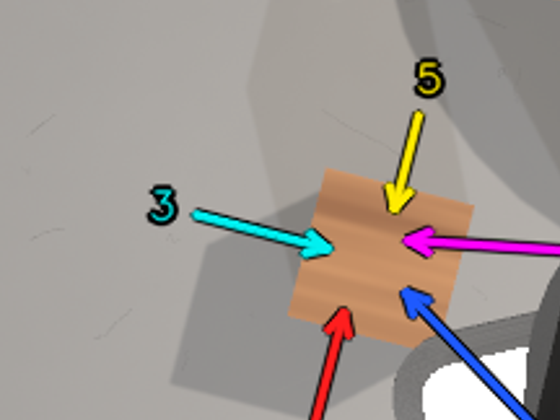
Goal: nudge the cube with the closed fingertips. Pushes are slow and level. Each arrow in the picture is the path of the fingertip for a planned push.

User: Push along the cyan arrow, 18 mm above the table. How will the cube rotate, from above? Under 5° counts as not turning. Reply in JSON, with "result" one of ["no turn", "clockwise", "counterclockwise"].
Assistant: {"result": "no turn"}
